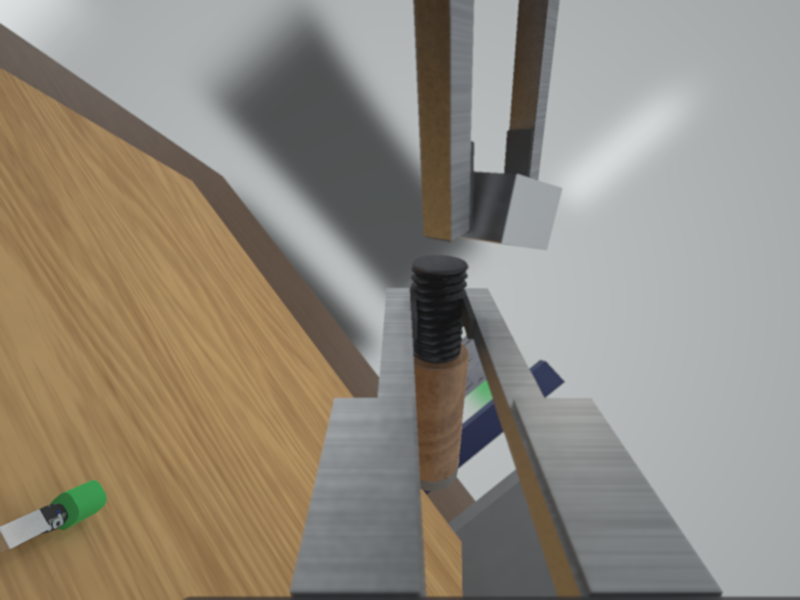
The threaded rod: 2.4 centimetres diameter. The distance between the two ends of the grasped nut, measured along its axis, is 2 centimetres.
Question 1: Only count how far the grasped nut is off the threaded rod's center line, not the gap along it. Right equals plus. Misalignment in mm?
16 mm
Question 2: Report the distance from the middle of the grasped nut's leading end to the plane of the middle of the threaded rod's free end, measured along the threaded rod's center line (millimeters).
12
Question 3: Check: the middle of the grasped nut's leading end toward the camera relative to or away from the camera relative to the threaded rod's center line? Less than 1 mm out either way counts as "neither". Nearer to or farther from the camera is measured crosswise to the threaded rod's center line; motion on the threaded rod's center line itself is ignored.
Toward
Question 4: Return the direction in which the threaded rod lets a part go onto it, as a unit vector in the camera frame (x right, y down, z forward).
[0.00, 0.92, 0.40]
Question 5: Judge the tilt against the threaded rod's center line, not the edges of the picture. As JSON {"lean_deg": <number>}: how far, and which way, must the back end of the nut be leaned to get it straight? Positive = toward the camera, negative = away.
{"lean_deg": 11}
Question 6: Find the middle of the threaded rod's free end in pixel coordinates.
(439, 262)
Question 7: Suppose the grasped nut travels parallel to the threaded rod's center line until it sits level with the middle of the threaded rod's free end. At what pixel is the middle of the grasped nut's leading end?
(480, 269)
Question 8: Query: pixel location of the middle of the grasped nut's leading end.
(483, 240)
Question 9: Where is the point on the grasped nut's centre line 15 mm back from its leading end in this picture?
(491, 198)
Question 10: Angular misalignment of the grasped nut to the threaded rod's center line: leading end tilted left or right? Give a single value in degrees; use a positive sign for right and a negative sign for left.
-6
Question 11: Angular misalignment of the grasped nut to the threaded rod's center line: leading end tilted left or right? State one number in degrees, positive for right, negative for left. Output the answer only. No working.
-6
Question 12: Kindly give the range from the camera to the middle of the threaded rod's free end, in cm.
13.7 cm
